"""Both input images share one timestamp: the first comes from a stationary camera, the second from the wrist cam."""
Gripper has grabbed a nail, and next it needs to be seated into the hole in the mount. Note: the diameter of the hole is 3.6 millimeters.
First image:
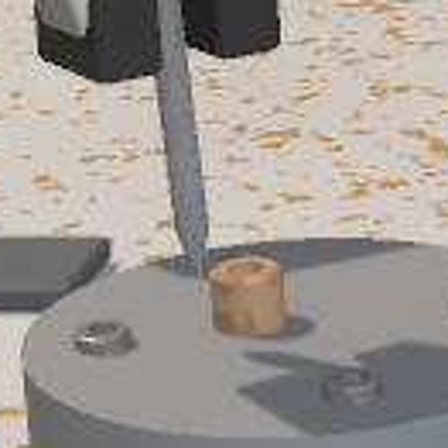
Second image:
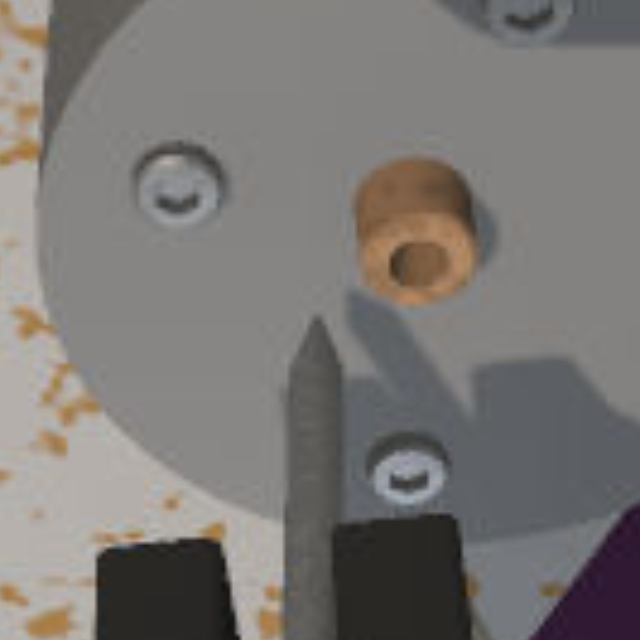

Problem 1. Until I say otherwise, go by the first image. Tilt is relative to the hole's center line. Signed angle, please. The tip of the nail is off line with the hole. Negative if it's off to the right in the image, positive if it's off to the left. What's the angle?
-3°
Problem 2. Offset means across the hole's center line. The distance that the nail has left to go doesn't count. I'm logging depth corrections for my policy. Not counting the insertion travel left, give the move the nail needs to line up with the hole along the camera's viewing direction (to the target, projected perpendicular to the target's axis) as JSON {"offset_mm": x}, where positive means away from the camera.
{"offset_mm": 4.9}
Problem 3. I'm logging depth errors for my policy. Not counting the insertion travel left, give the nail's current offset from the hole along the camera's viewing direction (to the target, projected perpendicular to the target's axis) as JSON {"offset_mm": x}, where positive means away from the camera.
{"offset_mm": -4.9}
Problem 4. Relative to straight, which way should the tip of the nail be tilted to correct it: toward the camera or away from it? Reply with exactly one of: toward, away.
toward
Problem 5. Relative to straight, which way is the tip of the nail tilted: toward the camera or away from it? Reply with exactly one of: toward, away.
away
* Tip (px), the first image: (198, 277)
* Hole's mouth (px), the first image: (245, 267)
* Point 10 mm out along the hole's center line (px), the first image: (237, 164)
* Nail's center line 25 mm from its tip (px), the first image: (163, 12)
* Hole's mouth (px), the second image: (419, 263)
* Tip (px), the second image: (317, 318)
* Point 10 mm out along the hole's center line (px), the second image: (433, 381)
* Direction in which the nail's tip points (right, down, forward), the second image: [0.04, -0.69, 0.72]
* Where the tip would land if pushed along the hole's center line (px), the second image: (316, 305)
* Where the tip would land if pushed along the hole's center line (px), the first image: (199, 289)
